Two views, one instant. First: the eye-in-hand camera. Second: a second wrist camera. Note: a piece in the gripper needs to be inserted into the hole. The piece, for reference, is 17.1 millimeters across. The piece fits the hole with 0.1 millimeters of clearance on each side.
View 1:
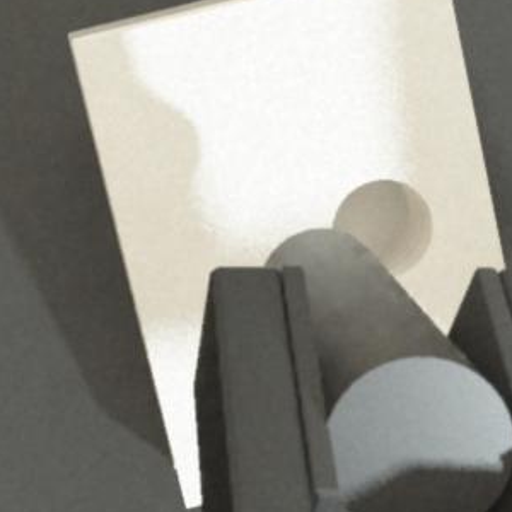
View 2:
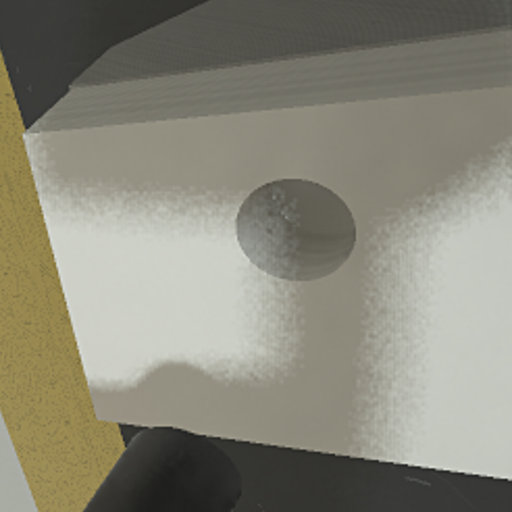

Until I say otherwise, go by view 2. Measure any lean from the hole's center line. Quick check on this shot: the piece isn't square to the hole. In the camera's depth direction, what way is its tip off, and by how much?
Toward the camera, 3.0°
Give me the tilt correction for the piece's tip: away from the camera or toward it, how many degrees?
Away from the camera, 3.0°
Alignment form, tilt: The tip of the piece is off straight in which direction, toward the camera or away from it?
The tip is off straight by 3.0° toward the camera.
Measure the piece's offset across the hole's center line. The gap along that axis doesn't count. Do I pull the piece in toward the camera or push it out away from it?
Pull it in toward the camera, 17.3 mm.
